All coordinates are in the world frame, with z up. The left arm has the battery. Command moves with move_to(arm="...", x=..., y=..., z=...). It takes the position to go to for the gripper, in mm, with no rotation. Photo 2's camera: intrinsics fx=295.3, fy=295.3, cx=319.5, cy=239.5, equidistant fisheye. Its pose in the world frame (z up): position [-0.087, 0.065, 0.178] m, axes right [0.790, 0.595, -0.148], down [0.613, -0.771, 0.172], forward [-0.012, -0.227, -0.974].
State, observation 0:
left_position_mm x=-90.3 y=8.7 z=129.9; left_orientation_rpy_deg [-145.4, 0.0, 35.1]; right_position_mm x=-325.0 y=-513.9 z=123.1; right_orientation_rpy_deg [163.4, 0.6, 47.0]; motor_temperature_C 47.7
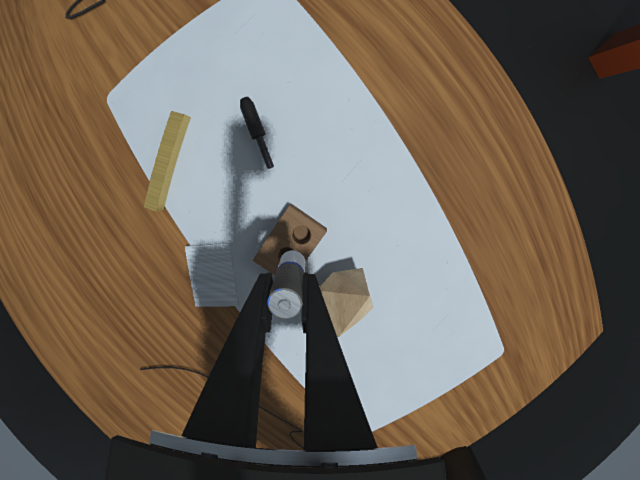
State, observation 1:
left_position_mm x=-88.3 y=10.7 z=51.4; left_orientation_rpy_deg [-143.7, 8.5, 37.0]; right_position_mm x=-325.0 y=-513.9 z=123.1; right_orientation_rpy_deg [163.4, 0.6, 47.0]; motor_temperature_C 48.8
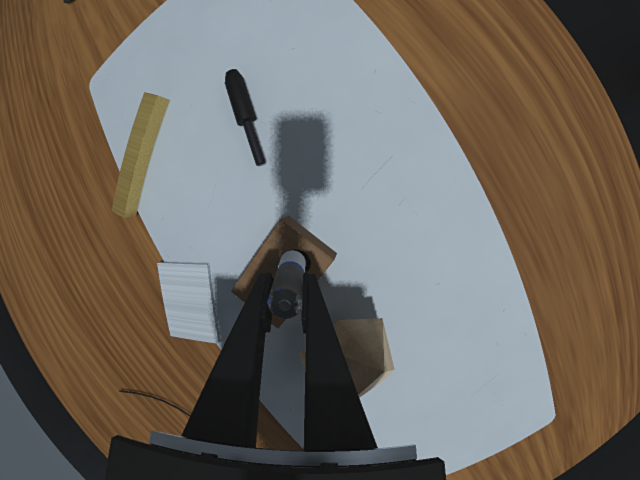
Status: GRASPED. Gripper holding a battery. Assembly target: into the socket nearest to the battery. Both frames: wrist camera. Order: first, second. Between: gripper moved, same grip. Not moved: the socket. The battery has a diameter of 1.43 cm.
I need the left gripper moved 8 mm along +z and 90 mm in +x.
move_to(arm="left", x=1.7, y=10.7, z=59.4)
